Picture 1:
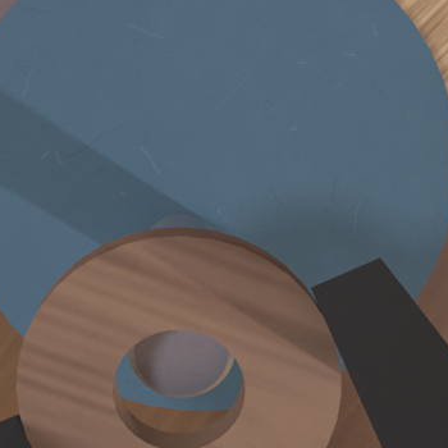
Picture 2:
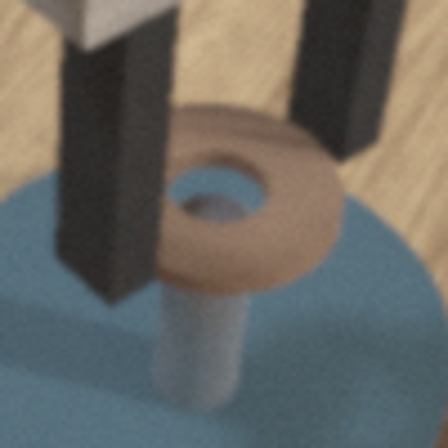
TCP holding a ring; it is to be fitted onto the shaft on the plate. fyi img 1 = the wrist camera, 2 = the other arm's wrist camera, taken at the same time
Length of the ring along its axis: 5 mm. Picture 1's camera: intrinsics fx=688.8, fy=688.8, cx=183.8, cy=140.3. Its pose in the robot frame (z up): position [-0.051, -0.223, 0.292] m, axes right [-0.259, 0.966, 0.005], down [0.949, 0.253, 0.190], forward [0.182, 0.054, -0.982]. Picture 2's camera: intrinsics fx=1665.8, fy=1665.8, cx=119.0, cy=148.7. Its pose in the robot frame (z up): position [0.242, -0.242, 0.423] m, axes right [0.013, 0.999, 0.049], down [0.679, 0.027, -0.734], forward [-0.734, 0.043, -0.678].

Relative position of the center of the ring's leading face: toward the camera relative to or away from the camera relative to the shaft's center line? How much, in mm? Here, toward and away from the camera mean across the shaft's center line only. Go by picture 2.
Toward, 1 mm

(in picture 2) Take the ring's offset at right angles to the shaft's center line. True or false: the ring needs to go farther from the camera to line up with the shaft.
True

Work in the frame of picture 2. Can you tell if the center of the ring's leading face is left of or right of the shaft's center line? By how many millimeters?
0 mm
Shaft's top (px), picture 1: (181, 351)
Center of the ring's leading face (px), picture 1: (179, 375)
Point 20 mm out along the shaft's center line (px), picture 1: (181, 421)
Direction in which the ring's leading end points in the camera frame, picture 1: [0.00, -0.19, 0.98]
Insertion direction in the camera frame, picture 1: [0.00, -0.19, 0.98]
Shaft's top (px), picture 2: (213, 222)
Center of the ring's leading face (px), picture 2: (215, 202)
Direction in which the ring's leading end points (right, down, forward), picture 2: [-0.05, 0.73, 0.68]
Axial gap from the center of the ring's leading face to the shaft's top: 6 mm
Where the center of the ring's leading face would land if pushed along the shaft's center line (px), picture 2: (212, 225)
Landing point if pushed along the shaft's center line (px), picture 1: (179, 356)
